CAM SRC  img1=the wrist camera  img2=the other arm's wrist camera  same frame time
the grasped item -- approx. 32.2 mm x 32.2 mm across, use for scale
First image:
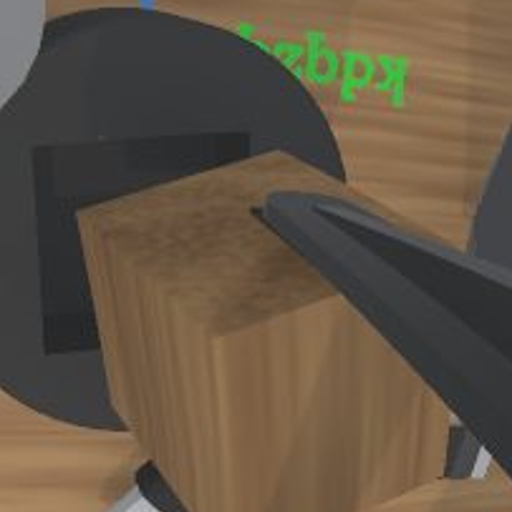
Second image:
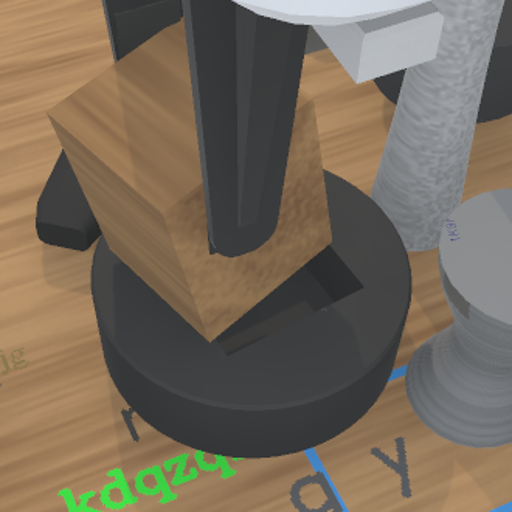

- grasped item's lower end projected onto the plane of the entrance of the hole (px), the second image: (219, 263)
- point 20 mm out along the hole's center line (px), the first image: (185, 294)
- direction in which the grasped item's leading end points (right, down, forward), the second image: [0.12, 0.49, 0.87]
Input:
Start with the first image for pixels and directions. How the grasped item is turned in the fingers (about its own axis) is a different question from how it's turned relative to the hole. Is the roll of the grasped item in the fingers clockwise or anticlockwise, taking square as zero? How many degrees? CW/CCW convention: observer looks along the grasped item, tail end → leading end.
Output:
anticlockwise, 15°
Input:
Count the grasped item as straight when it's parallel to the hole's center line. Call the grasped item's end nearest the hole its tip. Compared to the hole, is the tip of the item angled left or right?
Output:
Left.
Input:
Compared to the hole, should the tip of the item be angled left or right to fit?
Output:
Right.
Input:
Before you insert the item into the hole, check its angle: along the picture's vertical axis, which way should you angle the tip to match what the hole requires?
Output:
Down
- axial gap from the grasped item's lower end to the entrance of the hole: 6 mm
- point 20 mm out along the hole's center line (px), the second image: (257, 199)
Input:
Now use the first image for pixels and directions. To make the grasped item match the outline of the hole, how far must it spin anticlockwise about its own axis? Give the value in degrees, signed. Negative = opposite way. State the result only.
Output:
-9
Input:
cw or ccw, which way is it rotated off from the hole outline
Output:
ccw
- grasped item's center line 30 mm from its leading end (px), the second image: (188, 142)
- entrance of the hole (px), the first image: (146, 245)
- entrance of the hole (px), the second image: (254, 265)
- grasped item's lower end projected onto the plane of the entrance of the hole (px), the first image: (184, 267)
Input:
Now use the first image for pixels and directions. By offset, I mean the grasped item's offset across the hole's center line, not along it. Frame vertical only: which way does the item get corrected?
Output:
Toward the top
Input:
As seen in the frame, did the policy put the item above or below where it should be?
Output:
Below
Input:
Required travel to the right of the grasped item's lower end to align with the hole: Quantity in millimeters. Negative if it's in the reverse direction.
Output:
-6
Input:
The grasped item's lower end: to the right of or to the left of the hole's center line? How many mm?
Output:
right, 6 mm
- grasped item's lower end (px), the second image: (219, 245)
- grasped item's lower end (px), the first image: (195, 280)
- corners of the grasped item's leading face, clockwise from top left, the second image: (110, 249), (228, 158), (332, 241), (209, 342)
